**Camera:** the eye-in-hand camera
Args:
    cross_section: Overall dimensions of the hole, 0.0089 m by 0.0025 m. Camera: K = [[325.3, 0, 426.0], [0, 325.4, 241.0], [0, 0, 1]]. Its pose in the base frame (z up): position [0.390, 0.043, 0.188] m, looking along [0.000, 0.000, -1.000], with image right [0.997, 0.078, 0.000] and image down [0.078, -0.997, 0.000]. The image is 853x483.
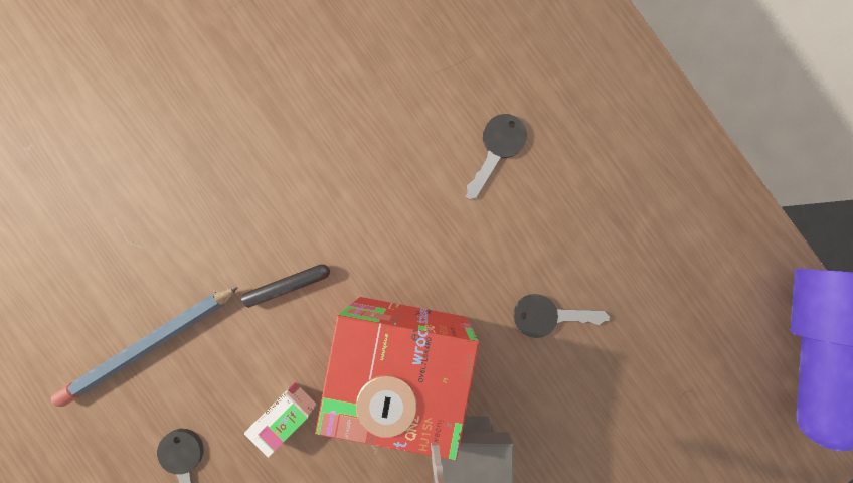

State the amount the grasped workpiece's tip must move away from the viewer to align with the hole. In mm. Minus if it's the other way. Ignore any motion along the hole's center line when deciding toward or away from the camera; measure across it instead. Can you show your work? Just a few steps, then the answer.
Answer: Leading end at (433, 445), hole at (386, 407)
Gap along the axis ≈ 20.5 mm
Pushed straight in, it lands at (432, 414)
Its miss has a component of 2.8 px away from the viewer
Scale that way ≈ 2.37 px/mm
Offset = 2.8 / 2.37 = 1.2 mm
Final answer: -1.2
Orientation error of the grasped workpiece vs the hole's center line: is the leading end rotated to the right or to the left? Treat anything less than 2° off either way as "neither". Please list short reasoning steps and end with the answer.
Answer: Leading end at (433, 445)
10 mm back along its center line: (437, 464)
If it were straight, that would be at (434, 464)
The difference has a component of 2.6 px to the right
At about 3.05 px/mm, that's 2.6 / 3.05 = 0.9 mm
Its rear end leans asin(0.9 / 10) = 5° that way, so its leading end points to the left
Final answer: Left
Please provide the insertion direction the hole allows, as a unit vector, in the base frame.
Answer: [0.00, 0.00, -1.00]
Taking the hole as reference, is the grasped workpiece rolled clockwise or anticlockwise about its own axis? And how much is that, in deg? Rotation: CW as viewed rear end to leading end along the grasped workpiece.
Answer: 11° anticlockwise
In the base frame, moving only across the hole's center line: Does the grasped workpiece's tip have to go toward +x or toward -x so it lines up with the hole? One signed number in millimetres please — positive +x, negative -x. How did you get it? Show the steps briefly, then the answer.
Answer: Move to the right ≈ -19.8 mm, along [1.00, -0.02, 0.00]
Move away from the viewer ≈ -1.2 mm, along [-0.02, -1.00, 0.00]
x: -19.8 × 1.0 + -1.2 × -0.02 = -19.8 mm
Final answer: -19.8
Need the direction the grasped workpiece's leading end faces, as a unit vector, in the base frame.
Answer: [-0.09, 0.01, -1.00]
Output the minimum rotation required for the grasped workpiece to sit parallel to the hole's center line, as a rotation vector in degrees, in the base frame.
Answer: [0, -5, 0]
